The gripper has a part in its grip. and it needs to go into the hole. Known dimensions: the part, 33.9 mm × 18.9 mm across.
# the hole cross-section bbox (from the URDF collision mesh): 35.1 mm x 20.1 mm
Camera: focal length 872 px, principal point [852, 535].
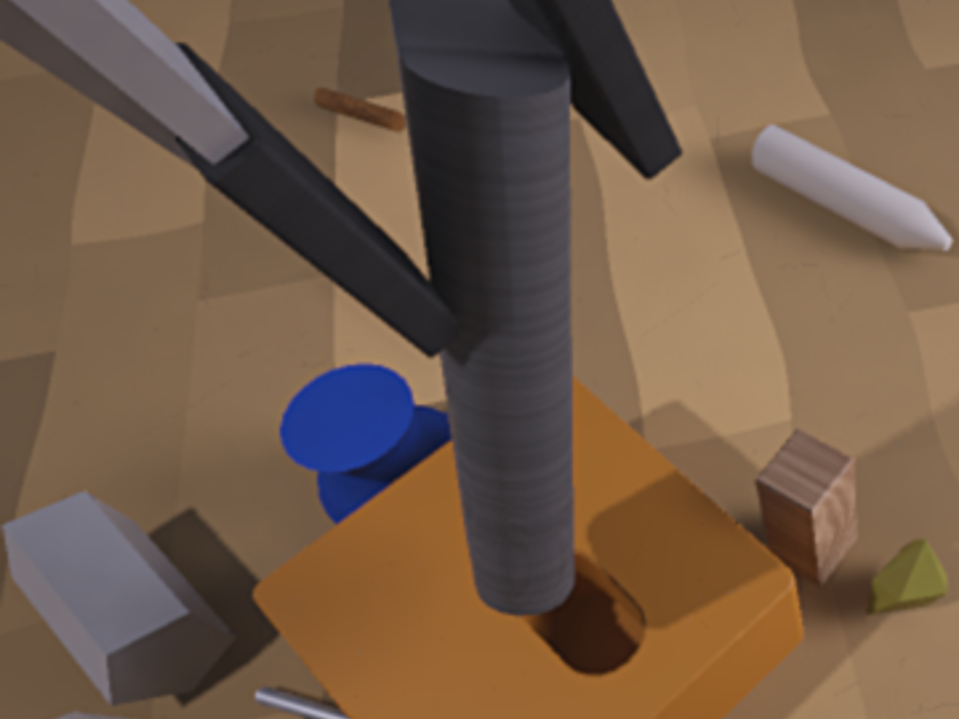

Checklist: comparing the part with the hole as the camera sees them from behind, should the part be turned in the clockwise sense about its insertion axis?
No
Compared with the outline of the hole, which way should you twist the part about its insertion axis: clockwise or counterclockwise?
Twist it counterclockwise.
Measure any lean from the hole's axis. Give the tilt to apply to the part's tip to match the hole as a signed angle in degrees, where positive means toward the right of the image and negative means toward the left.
+13°
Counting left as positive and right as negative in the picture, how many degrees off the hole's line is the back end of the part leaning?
-13°
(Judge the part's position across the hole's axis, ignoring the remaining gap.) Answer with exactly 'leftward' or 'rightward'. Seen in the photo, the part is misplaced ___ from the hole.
leftward
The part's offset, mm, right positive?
-5 mm
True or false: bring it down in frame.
True
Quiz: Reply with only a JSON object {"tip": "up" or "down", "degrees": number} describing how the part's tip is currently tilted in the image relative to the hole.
{"tip": "down", "degrees": 16}
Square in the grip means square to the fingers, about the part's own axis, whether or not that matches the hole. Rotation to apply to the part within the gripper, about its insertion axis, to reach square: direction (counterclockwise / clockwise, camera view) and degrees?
counterclockwise, 17°
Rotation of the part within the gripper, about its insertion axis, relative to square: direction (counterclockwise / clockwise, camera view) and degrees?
clockwise, 17°
